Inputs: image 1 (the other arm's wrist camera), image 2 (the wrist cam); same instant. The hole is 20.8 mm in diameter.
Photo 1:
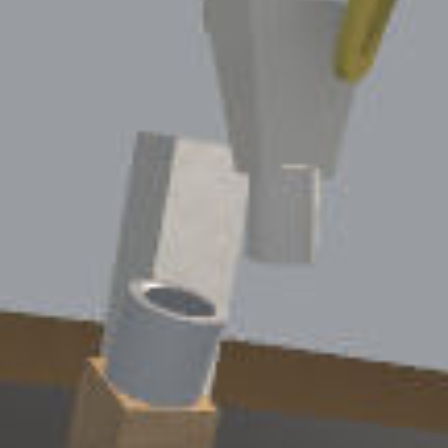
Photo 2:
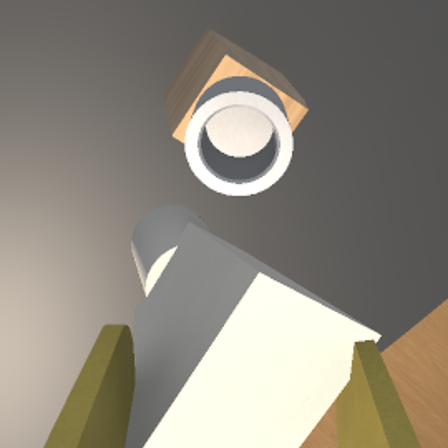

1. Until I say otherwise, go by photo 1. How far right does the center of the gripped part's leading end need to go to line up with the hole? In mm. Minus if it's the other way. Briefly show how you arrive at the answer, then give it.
Tip at (280, 259), hole at (178, 300)
Gap along the axis ≈ 17.5 mm
Pushed straight in, it lands at (262, 312)
Its miss has a component of 83.5 px right
Scale that way ≈ 3.45 px/mm
Offset = 83.5 / 3.45 = 24.2 mm
=> -24.2
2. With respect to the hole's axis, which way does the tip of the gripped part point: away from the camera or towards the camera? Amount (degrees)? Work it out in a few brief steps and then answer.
If it were straight, the gripped part would be seen about 75° from end-on
It's seen about 80° from end-on
Its tail end leans 80 - 75 = 5° away from the camera, so its tip points towards the camera
=> towards, 5 degrees
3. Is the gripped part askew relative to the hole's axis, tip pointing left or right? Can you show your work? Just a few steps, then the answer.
Tip at (280, 259)
50 mm back along its center line: (287, 87)
If it were straight, that would be at (333, 97)
The difference has a component of 46.8 px left
At about 3.61 px/mm, that's 46.8 / 3.61 = 13.0 mm
Its tail end leans asin(13.0 / 50) = 15° that way, so its tip points right
=> right
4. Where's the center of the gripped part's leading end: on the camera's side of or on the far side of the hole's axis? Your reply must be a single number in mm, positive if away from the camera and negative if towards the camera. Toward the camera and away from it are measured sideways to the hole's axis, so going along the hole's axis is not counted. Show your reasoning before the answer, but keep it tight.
Photo 1: tip at (280, 259), hole at (178, 300)
Photo 2: tip at (169, 240), hole at (238, 144)
Let g be the gap along the axis, d the offset away from photo 1's camera, and s the offset to the right in photo 1
s ≈ 24.2 mm
In photo 1 it looks 20.4 mm out along the axis: 0.94 g + 0.33 d - 0.02 s = 20.4
In photo 2 it looks 25.4 mm out along the axis: 0.25 g + 0.88 d + 0.39 s = 25.4
Solving: g = 17.6 mm, d = 13.1 mm
=> 13.1
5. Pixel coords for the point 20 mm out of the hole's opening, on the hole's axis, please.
(198, 235)
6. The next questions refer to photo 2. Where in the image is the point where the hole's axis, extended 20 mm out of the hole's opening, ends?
(237, 165)
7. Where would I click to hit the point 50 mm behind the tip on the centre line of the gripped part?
(213, 334)
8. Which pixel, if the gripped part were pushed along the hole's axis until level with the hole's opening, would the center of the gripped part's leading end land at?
(176, 216)
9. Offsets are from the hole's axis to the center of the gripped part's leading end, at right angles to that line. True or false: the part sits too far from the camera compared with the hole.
True
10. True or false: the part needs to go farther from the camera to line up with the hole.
False
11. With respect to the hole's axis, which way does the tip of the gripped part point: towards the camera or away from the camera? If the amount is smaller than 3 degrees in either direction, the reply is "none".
away
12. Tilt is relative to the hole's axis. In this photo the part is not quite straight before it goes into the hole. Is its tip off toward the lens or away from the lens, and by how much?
Away from the lens, 4°
